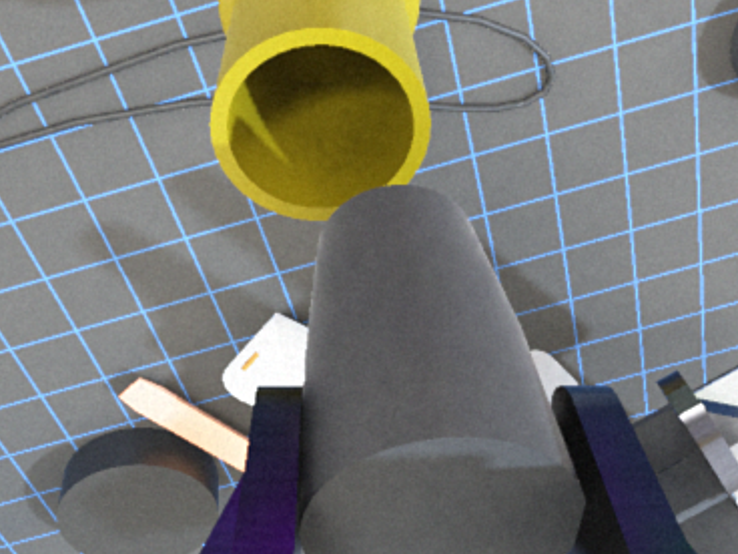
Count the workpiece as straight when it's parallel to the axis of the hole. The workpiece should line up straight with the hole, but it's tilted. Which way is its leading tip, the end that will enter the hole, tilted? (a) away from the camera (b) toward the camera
b

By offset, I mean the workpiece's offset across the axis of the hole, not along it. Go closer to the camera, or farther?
Closer.

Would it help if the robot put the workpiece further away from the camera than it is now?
No

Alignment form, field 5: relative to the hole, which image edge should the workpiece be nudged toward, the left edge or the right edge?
Left edge

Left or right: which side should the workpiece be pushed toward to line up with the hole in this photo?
left
